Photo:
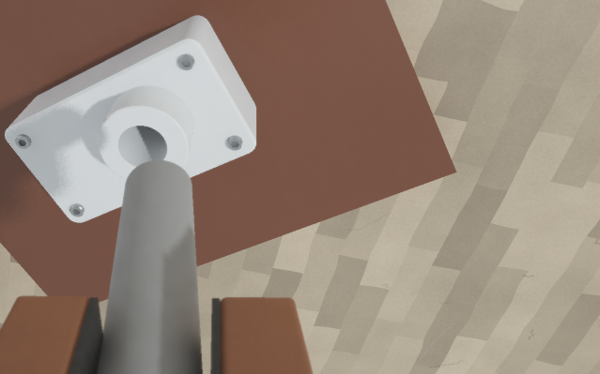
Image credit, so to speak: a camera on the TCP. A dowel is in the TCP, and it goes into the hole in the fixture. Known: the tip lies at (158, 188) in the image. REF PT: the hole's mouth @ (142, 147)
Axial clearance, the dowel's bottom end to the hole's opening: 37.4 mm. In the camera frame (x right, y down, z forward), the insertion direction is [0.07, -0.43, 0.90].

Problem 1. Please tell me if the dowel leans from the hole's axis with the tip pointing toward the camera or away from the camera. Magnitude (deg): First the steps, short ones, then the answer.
Tip at (158, 188)
30 mm back along its center line: (152, 325)
If it were straight, that would be at (117, 327)
The difference has a component of 10.0 px toward the camera
At about 5.44 px/mm, that's 10.0 / 5.44 = 1.8 mm
Its rear end leans asin(1.8 / 30) = 3° that way, so its tip points away from the camera
So: away, 3°

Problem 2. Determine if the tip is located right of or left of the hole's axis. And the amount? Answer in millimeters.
right, 6.1 mm

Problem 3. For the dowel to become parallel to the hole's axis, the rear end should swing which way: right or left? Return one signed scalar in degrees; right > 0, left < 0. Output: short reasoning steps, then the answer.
Tip at (158, 188)
30 mm back along its center line: (152, 325)
If it were straight, that would be at (117, 327)
The difference has a component of 31.9 px right
At about 7.79 px/mm, that's 31.9 / 7.79 = 4.1 mm
Its rear end leans asin(4.1 / 30) = 8° that way, so its tip points left
So: -8

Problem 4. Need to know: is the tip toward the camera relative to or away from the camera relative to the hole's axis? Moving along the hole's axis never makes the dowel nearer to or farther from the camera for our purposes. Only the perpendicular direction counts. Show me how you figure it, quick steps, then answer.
Tip at (158, 188), hole at (142, 147)
Gap along the axis ≈ 37.4 mm
Pushed straight in, it lands at (185, 98)
Its miss has a component of 59.6 px toward the camera
Scale that way ≈ 3.39 px/mm
Offset = 59.6 / 3.39 = 17.6 mm
So: toward
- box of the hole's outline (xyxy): [118, 125, 167, 168]
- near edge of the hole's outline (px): (149, 127)
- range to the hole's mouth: 13.5 cm
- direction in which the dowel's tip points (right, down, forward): [-0.08, -0.41, 0.91]
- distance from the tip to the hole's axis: 18.6 mm
